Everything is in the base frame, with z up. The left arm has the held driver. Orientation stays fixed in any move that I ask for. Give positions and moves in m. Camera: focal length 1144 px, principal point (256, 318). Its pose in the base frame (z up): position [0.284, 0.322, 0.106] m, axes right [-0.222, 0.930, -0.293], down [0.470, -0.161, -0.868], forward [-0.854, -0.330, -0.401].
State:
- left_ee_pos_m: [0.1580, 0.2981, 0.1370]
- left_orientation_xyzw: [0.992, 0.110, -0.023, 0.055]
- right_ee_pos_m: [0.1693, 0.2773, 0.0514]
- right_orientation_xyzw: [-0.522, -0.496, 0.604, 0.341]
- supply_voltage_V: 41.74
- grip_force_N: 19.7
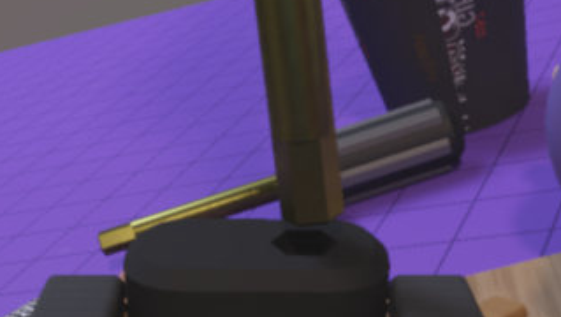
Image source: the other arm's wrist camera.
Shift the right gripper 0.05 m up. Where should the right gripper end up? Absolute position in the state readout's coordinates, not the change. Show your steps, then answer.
Now at [0.1693, 0.2773, 0.0514]
Move by [0.0000, 0.0000, 0.0500]
x: 0.1693 + 0.0000 = 0.1693
y: 0.2773 + 0.0000 = 0.2773
z: 0.0514 + 0.0500 = 0.1014
Answer: [0.1693, 0.2773, 0.1014]
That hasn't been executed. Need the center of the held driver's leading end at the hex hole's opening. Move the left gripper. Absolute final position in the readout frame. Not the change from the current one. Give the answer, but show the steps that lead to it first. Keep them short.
Now at [0.1580, 0.2981, 0.1370]
Move by [0.0011, -0.0015, -0.0024]
x: 0.1580 + 0.0011 = 0.1591
y: 0.2981 - 0.0015 = 0.2966
z: 0.1370 - 0.0024 = 0.1346
Answer: [0.1591, 0.2966, 0.1346]
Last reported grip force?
19.7 N
